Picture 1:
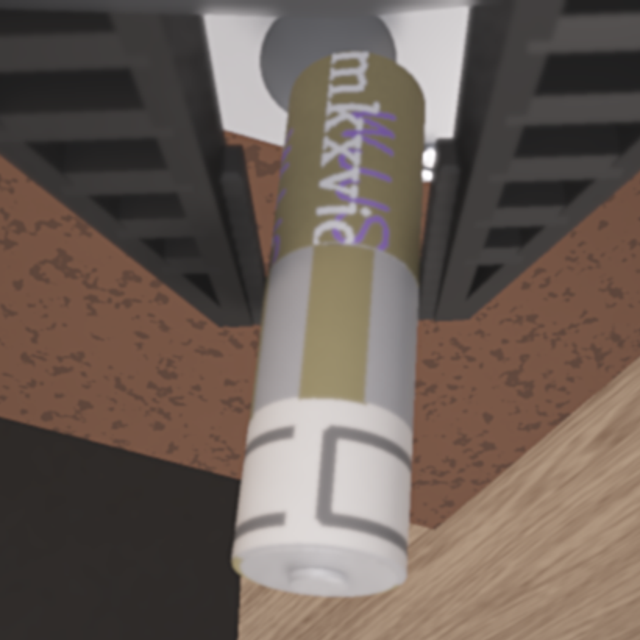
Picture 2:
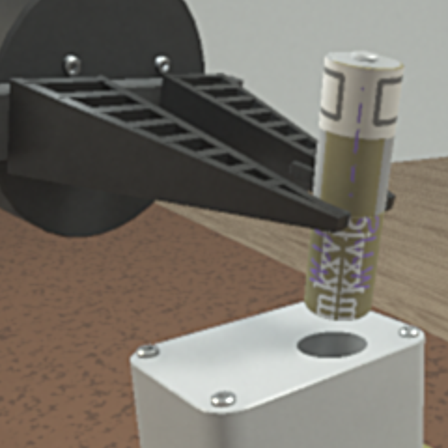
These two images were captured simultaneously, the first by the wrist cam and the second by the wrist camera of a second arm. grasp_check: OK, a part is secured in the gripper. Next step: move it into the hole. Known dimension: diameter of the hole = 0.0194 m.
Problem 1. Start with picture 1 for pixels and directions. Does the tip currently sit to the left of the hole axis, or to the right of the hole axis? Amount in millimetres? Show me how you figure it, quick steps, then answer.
Tip at [357, 106], hole at [328, 64]
Gap along the axis ≈ 10.0 mm
Pushed straight in, it lands at [355, 63]
Its miss has a component of 27.2 px right
Scale that way ≈ 7.15 px/mm
Offset = 27.2 / 7.15 = 3.8 mm
Answer: 3.8 mm right
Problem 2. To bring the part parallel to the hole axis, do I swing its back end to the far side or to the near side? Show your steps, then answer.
If it were straight, the part would be seen about 34° from end-on
It's seen about 44° from end-on
Its back end leans 44 - 34 = 10° to the far side, so its tip points to the near side
Answer: near side
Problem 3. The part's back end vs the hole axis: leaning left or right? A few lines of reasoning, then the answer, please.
Tip at [357, 106]
50 mm back along its center line: [329, 445]
If it were straight, that would be at [371, 398]
The difference has a component of 44.1 px left
At about 9.39 px/mm, that's 44.1 / 9.39 = 4.7 mm
Its back end leans asin(4.7 / 50) = 5° that way, so its tip points right
Answer: left
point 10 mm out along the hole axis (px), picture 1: [329, 107]
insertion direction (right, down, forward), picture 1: [-0.01, -0.83, 0.56]
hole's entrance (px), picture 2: [332, 344]
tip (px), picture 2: [337, 305]
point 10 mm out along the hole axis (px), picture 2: [331, 309]
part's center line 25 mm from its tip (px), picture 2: [347, 220]
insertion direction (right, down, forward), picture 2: [0.01, 0.95, 0.30]
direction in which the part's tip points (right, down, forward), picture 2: [-0.12, 0.88, 0.45]
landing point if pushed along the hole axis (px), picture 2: [338, 339]
